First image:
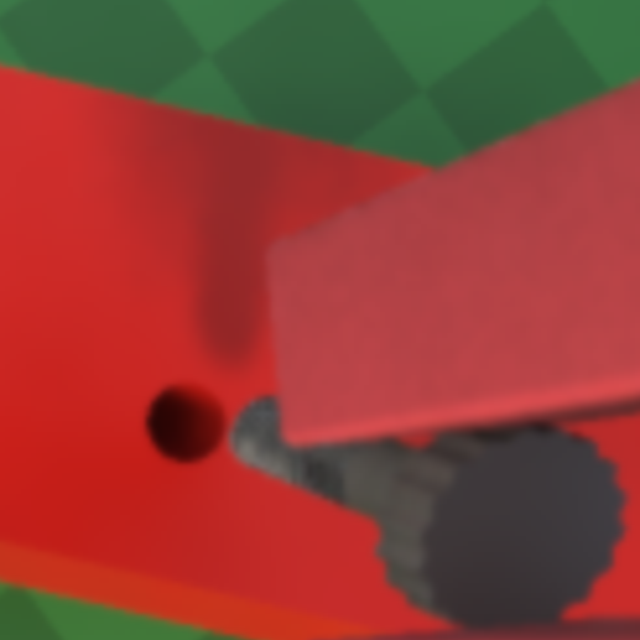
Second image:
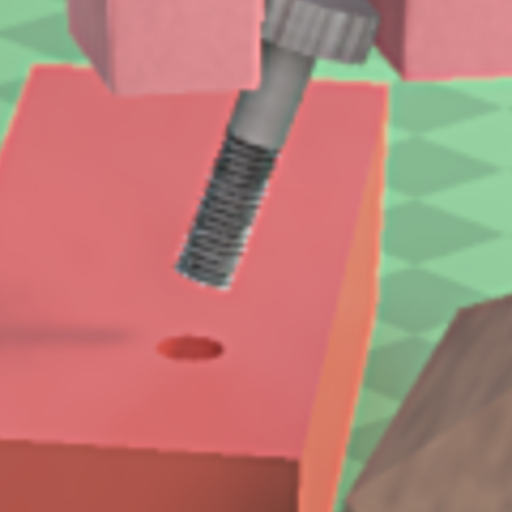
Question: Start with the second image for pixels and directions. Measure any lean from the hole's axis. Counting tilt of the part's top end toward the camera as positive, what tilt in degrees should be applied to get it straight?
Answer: 8°
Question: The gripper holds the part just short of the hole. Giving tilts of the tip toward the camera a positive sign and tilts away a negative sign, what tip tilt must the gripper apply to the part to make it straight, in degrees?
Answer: -8°
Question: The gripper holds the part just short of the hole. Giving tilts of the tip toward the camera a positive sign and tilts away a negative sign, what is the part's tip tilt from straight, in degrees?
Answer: +8°
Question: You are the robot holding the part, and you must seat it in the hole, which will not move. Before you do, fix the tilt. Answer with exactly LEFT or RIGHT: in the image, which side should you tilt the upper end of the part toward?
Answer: LEFT
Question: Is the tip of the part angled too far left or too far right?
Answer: Too far left
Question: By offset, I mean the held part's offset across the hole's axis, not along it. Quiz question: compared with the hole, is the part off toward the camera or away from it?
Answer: Away from it
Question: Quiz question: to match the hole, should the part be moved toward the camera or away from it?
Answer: Toward it
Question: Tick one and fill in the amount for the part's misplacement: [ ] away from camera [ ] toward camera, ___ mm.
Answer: Away from camera, 2.2 mm
